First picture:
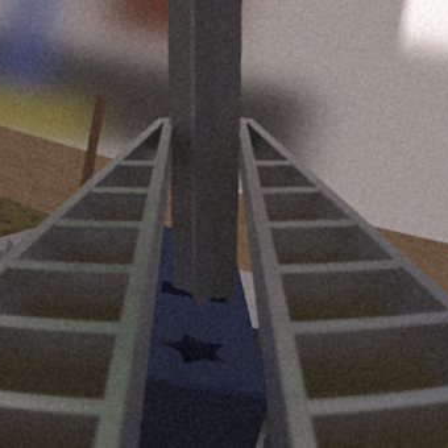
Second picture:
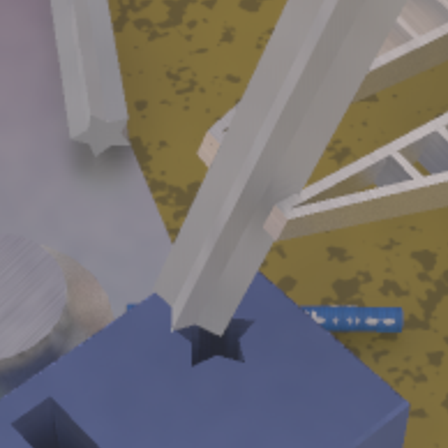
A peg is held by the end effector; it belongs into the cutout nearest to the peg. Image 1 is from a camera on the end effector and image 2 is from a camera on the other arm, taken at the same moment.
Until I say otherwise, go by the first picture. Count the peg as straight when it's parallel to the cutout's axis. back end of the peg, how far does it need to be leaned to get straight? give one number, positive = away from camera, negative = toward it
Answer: +15°

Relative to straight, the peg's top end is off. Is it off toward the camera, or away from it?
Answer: toward

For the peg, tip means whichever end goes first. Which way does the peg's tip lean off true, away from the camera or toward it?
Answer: Away

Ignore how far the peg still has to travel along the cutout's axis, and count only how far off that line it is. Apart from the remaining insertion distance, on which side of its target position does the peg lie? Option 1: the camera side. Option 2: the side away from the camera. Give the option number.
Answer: 2

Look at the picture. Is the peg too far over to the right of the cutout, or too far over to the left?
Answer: left

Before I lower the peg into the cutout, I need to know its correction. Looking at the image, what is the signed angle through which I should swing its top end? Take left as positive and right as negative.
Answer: -10°

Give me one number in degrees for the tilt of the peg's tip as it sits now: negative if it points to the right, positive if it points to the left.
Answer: -10°
